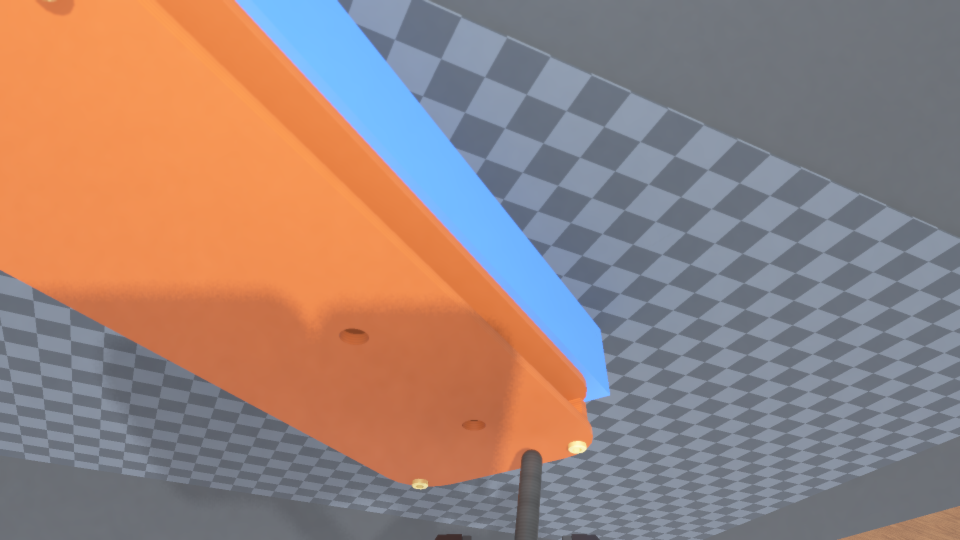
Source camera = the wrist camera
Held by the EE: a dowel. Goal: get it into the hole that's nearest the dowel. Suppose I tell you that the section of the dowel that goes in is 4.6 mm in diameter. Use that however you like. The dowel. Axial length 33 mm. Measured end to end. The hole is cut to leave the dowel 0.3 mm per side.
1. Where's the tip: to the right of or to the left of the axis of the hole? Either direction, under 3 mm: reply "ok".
right
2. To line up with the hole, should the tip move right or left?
left
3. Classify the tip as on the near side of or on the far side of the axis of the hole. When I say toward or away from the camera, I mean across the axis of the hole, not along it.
far side
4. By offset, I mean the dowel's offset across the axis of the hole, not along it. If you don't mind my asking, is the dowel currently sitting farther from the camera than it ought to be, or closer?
farther
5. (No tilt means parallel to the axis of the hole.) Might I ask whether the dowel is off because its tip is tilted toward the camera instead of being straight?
No
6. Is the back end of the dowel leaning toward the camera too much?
Yes
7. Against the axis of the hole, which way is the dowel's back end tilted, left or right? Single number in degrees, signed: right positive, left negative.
-7
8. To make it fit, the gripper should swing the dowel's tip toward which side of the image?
Left
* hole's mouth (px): (474, 425)
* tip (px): (532, 450)
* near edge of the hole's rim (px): (473, 419)
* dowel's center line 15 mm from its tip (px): (527, 518)
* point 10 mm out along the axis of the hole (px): (474, 470)
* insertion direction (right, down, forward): [0.00, -0.77, 0.63]
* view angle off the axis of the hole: 64°
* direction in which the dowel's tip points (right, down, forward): [0.13, -0.72, 0.68]
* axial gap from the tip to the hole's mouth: 3.3 mm
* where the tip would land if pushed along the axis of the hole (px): (531, 436)
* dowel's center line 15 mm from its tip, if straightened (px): (536, 520)
